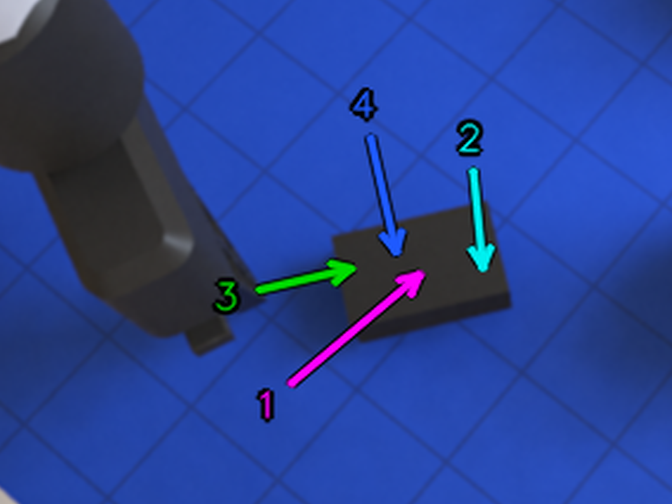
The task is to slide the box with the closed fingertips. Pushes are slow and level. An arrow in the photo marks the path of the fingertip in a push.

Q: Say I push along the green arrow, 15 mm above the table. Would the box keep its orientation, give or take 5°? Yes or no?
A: Yes
